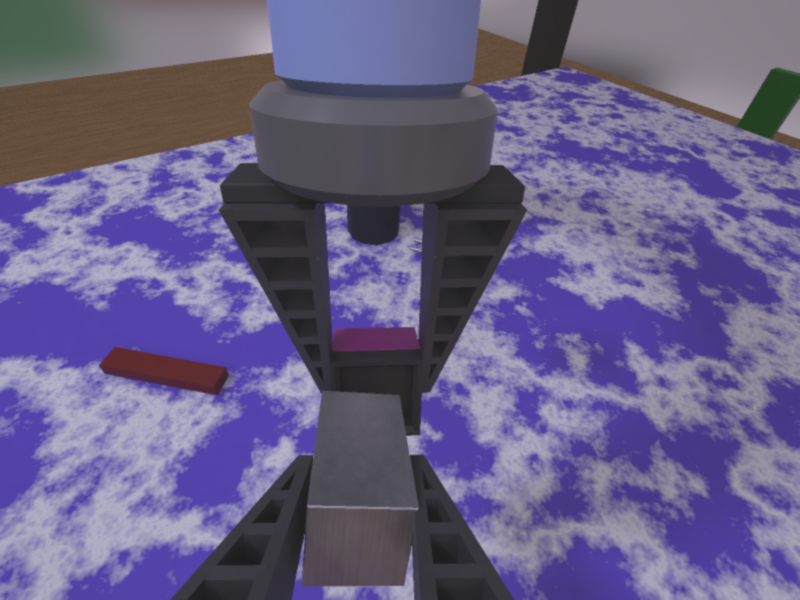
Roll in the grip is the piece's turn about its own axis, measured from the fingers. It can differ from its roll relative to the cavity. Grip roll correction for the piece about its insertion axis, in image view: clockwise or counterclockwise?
counterclockwise
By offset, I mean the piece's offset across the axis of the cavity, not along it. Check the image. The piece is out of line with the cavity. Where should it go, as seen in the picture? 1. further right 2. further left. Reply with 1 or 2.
1
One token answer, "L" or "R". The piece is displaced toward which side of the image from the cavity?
L
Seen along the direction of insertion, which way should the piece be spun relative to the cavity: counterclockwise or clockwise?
It should be spun counterclockwise.
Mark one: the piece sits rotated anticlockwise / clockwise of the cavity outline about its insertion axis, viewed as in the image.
clockwise
